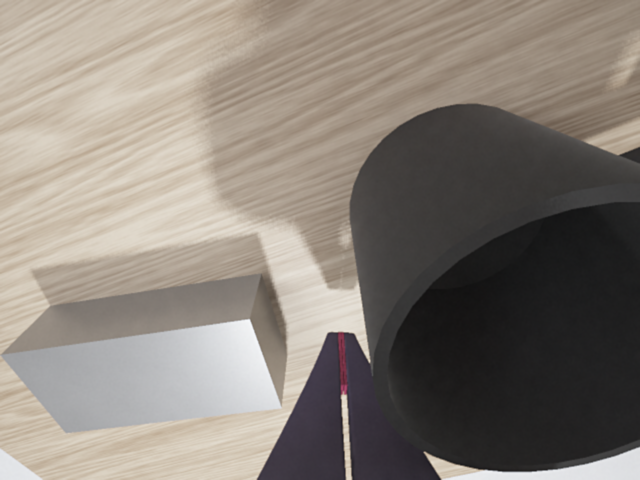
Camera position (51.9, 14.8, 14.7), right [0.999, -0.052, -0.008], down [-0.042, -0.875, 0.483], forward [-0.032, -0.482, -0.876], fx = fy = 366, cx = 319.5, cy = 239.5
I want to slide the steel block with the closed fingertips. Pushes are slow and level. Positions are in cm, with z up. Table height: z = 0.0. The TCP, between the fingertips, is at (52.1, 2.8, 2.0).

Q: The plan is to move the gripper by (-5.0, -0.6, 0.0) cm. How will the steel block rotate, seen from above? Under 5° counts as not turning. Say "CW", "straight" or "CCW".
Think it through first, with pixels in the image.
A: The push goes from (340, 335) to (234, 348).
In the image, it goes mostly left.
The center of mass is at (161, 355). Projected to the push's height, it's at (158, 360).
The push's line passes through the center of mass.
Pushing left, through the center of mass, slides it with almost no turn.
Answer: straight

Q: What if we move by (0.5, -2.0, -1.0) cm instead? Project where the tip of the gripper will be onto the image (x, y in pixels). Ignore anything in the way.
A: (351, 351)

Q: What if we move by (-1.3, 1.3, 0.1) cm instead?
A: (310, 315)

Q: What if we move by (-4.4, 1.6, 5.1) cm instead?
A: (210, 414)

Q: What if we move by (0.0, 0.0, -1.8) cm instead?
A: (339, 310)

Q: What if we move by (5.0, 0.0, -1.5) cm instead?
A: (440, 310)
